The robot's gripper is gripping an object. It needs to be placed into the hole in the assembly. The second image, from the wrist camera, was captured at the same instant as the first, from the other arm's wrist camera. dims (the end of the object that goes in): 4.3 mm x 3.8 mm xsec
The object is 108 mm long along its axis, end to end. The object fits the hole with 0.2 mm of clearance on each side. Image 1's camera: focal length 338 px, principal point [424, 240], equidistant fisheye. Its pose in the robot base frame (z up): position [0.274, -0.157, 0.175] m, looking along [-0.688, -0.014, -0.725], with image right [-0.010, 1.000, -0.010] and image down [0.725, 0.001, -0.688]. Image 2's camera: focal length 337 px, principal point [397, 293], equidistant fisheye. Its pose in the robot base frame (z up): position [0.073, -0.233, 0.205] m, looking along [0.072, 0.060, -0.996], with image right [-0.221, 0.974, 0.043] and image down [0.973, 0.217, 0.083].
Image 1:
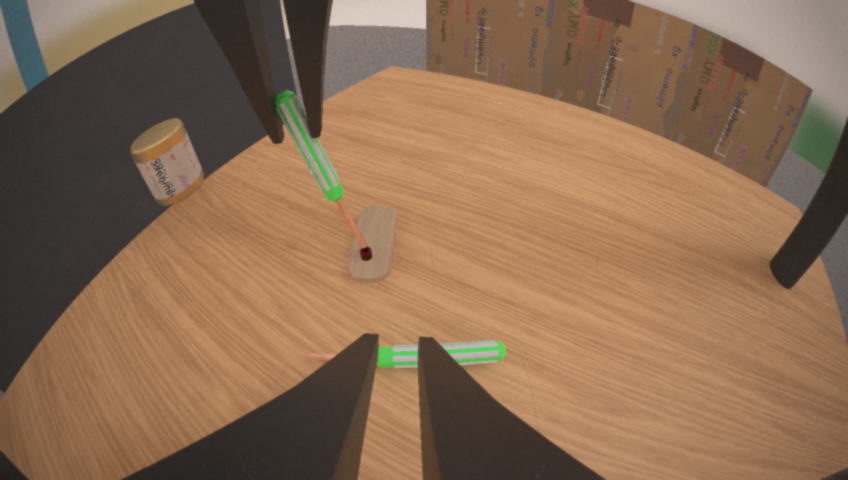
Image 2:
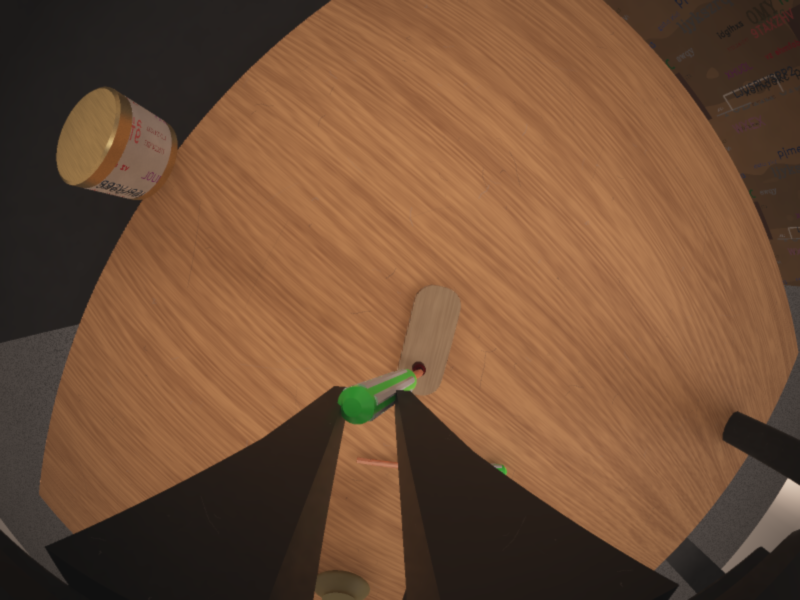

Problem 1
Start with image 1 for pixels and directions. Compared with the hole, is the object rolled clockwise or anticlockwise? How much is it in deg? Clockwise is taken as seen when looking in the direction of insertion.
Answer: Can't tell exactly from this view: somewhere between 20 degrees clockwise and 15 degrees anticlockwise. A closer look or another angle would help.
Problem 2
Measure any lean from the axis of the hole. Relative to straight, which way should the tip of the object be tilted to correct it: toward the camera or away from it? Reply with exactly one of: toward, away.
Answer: away
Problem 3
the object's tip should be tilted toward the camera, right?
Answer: no
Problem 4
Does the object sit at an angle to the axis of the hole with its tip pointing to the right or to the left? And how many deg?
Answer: Right, 16 degrees
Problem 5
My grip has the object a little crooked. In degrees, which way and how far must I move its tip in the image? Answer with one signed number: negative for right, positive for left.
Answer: 16°
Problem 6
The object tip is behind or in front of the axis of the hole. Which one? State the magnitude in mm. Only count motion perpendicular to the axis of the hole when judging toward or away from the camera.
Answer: 0 mm
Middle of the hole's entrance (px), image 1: [365, 250]
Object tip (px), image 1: [364, 246]
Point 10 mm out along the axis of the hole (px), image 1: [363, 239]
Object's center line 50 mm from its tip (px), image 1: [328, 181]
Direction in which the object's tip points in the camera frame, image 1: [0.33, 0.75, 0.57]
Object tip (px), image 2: [420, 372]
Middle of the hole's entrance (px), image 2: [419, 370]
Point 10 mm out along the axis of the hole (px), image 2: [421, 375]
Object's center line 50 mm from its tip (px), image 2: [400, 383]
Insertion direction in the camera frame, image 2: [-0.04, -0.08, 1.00]
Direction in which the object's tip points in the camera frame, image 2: [0.24, 0.13, 0.96]
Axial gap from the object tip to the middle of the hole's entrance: 4 mm
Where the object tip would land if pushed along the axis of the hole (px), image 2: [419, 370]
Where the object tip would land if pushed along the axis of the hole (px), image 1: [365, 250]
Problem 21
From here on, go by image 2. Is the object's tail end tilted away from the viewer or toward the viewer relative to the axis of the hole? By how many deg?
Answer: Toward, 17 degrees
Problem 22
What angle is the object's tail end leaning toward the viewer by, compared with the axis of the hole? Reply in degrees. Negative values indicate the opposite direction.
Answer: 17
